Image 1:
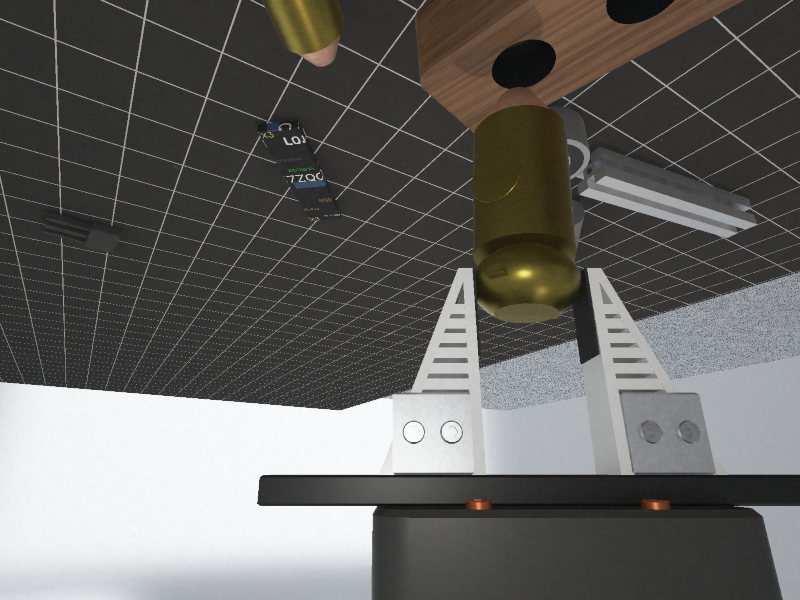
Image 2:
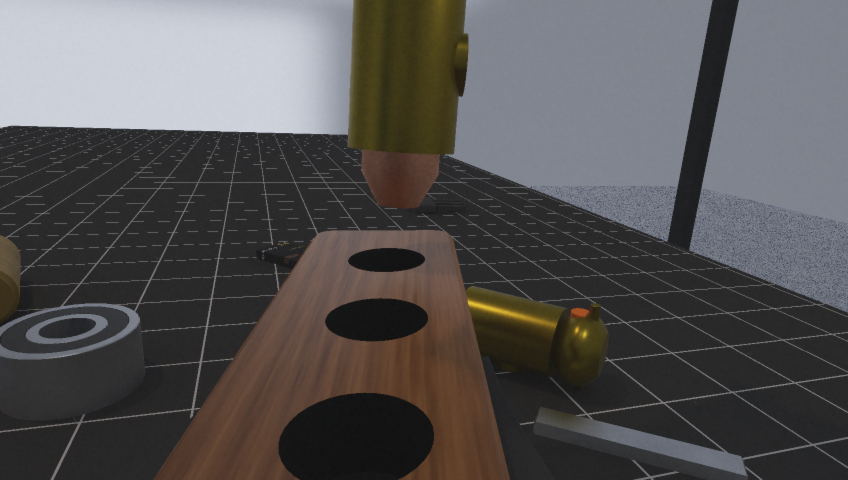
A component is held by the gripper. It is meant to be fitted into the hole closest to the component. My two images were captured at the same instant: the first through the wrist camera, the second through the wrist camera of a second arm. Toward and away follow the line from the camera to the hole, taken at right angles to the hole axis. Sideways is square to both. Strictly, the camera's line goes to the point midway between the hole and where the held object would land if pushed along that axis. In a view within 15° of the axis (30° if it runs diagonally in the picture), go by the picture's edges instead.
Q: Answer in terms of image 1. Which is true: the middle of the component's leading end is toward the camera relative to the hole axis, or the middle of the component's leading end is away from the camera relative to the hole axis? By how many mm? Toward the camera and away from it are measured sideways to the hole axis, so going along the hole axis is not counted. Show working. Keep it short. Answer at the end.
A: Image 1: tip at (516, 100), hole at (523, 65)
Image 2: tip at (397, 204), hole at (386, 259)
Let g be the gap along the axis, d the offset away from image 1's camera, and s the offset to the right in image 1
s ≈ -3.5 mm
In image 1 it looks 8.5 mm out along the axis: 0.73 g + 0.68 d + 0.01 s = 8.5
In image 2 it looks 3.1 mm across the axis (right is positive): -0.91 d - 0.41 s = 3.1
Solving: g = 13.4 mm, d = -1.8 mm
So: toward, 1.8 mm

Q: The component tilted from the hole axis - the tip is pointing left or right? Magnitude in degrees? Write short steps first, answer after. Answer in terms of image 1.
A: Tip at (516, 100)
50 mm back along its center line: (523, 252)
If it were straight, that would be at (542, 252)
The difference has a component of 18.8 px left
At about 4.0 px/mm, that's 18.8 / 4.0 = 4.7 mm
Its tail end leans asin(4.7 / 50) = 5° that way, so its tip points right
So: right, 5°

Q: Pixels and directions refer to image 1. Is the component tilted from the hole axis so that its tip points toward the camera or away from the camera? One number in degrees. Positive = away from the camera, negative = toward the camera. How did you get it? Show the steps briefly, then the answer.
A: Tip at (516, 100)
50 mm back along its center line: (523, 252)
If it were straight, that would be at (542, 252)
The difference has a component of 3.0 px toward the camera
At about 1.52 px/mm, that's 3.0 / 1.52 = 2.0 mm
Its tail end leans asin(2.0 / 50) = 2° that way, so its tip points away from the camera
So: 2
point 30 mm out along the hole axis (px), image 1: (538, 147)
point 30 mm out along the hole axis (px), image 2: (384, 137)
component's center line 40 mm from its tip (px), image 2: (407, 34)
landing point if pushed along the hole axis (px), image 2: (398, 255)
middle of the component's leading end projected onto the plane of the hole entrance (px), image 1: (510, 65)

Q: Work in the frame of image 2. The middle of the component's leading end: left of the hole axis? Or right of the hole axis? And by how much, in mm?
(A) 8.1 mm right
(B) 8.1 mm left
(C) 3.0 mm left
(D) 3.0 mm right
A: D

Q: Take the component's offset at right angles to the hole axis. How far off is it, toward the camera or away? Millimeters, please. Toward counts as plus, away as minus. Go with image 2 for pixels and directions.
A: -2.6 mm

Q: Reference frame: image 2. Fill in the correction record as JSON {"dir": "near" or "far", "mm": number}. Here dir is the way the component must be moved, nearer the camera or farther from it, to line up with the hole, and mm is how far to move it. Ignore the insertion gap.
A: {"dir": "near", "mm": 2.6}
